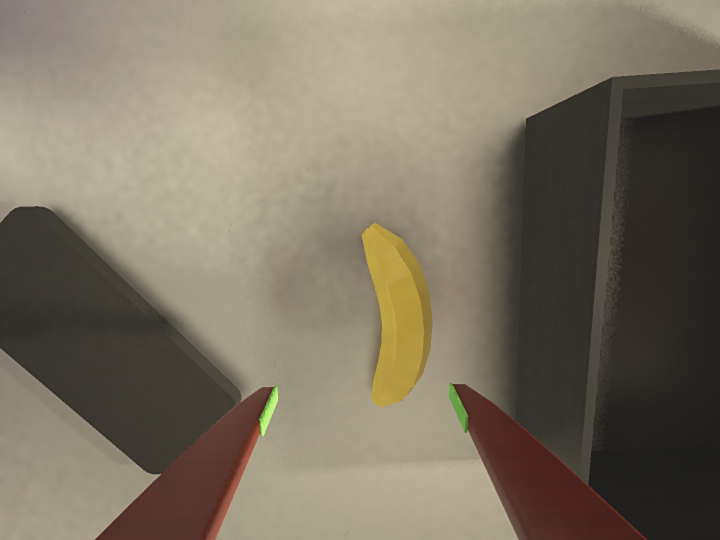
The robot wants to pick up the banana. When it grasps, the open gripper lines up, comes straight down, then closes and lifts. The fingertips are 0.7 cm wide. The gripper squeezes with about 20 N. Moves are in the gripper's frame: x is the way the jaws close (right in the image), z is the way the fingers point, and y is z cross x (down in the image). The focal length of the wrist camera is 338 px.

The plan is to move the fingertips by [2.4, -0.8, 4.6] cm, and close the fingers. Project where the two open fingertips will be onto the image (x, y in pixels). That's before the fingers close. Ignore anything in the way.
[339, 332] and [470, 330]

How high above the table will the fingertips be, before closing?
0.8 cm

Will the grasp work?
Yes

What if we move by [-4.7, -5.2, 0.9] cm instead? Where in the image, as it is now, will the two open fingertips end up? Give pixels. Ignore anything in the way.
[161, 269] and [335, 266]

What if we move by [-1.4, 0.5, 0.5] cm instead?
[249, 396] and [413, 393]

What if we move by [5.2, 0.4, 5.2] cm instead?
[390, 345] and [516, 343]

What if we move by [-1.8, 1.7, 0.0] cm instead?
[239, 429] and [406, 426]

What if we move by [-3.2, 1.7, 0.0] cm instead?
[206, 428] and [373, 426]

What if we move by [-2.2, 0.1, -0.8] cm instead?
[216, 407] and [397, 404]

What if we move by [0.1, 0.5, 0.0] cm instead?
[281, 403] and [451, 400]

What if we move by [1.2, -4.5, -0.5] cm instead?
[299, 292] and [490, 289]
